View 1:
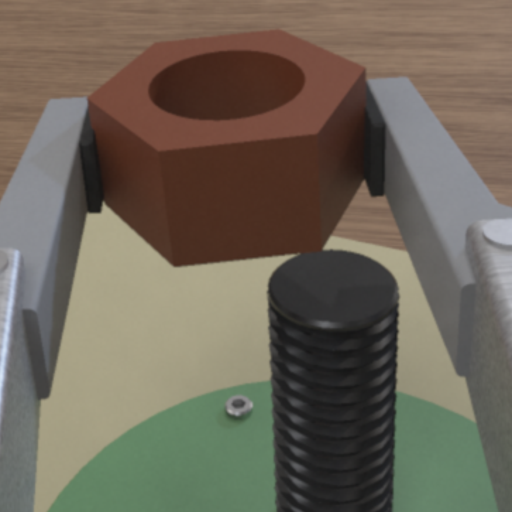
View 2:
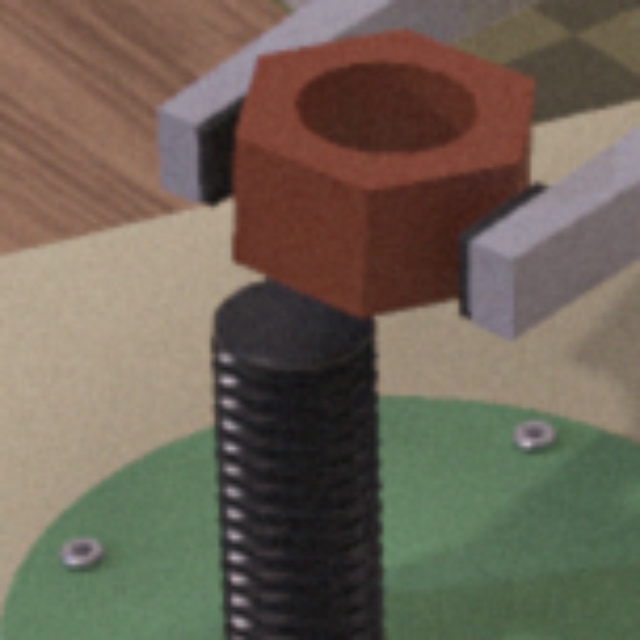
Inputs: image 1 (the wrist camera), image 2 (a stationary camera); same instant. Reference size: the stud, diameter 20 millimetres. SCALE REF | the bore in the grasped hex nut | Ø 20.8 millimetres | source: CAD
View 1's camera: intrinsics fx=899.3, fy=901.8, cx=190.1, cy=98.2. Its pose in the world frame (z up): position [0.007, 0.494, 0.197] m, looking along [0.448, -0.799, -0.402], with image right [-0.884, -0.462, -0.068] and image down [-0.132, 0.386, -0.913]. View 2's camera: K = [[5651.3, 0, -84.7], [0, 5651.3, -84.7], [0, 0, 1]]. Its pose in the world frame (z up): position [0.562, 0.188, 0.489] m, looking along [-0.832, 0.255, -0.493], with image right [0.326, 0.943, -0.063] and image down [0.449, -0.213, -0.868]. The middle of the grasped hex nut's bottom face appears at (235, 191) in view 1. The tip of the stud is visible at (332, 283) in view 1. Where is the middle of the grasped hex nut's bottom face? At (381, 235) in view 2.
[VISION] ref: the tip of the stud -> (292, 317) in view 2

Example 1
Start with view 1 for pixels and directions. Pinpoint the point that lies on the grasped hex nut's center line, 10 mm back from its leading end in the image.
(230, 129)
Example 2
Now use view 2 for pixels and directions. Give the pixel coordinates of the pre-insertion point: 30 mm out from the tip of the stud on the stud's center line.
(285, 100)
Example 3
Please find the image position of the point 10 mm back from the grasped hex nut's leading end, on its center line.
(384, 160)
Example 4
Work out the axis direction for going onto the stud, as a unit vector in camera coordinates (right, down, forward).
[0.06, 0.87, 0.49]
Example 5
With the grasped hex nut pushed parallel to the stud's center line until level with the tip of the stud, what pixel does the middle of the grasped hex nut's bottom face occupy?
(384, 356)
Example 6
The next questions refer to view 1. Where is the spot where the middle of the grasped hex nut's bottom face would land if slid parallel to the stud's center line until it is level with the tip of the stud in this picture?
(241, 290)
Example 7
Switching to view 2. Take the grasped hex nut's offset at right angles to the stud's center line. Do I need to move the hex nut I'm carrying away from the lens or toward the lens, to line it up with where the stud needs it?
I need to move it away from the lens.
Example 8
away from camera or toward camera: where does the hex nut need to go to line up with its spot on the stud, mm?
away from camera, 8.5 mm
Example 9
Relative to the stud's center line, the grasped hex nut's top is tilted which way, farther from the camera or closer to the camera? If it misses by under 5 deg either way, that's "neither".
neither
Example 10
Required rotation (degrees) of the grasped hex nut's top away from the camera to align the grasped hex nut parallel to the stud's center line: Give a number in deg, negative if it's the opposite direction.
-1
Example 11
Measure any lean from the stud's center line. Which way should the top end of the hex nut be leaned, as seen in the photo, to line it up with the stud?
Left
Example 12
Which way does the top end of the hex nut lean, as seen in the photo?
Right
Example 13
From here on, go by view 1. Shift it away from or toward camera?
Away
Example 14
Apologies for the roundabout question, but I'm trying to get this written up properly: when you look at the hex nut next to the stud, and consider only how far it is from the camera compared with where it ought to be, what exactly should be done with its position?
Move it farther from the camera
